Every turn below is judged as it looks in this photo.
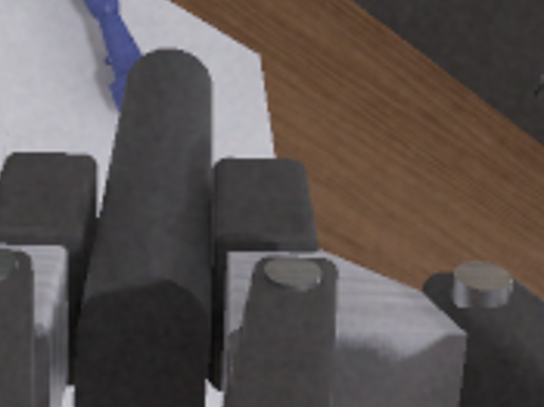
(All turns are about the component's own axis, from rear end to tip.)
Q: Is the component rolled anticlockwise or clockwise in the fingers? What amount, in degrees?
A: clockwise, 3 degrees
